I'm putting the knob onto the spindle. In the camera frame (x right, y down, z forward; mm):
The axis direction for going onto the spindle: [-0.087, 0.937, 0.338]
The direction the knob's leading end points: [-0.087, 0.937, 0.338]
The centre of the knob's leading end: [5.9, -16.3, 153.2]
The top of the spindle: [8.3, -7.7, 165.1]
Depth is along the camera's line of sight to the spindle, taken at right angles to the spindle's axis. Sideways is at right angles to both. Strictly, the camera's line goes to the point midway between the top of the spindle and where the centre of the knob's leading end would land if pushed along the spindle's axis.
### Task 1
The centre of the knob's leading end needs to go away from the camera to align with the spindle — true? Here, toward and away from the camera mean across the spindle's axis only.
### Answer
yes
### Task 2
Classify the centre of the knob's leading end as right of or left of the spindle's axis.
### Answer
left
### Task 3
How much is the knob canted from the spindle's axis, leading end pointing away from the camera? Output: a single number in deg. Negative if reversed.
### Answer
0
